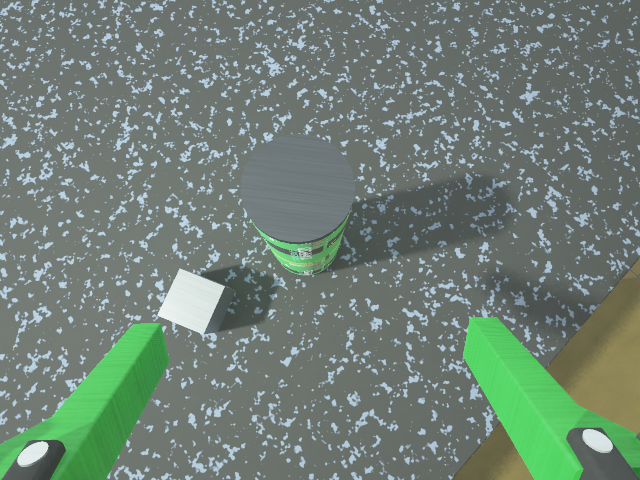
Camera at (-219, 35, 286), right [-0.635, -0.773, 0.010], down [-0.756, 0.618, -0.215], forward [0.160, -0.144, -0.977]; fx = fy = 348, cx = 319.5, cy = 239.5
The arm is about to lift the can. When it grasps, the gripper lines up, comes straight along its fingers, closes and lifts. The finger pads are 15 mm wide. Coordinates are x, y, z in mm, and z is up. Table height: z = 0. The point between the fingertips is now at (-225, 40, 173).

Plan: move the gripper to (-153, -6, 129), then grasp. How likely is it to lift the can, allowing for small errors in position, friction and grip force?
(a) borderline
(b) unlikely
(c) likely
a

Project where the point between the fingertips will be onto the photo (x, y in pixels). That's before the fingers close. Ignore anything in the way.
(296, 153)

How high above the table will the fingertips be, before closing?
129 mm
